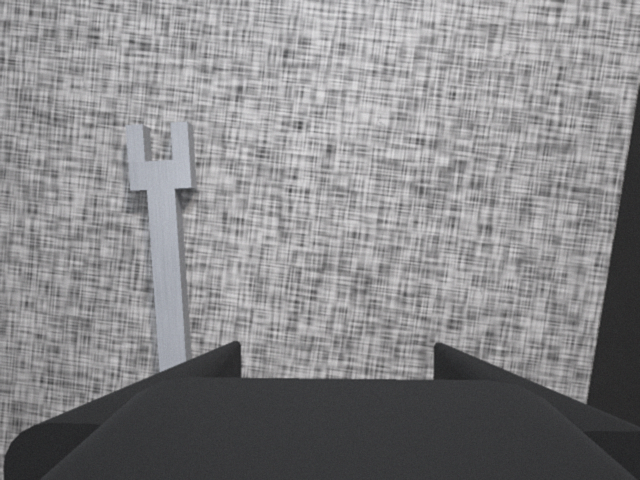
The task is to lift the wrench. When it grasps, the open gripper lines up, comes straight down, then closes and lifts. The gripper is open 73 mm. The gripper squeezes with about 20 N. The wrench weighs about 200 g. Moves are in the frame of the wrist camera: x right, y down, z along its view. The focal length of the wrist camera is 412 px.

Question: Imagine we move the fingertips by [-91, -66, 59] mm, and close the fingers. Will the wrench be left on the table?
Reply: Yes.

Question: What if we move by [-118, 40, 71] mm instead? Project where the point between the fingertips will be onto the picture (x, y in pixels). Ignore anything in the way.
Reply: [118, 396]

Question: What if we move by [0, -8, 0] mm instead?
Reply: [335, 340]

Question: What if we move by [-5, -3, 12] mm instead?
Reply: [322, 345]

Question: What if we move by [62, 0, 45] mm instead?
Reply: [458, 334]

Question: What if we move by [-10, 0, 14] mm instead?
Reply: [311, 351]

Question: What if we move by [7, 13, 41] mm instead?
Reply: [346, 363]

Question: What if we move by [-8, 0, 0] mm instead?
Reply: [315, 362]
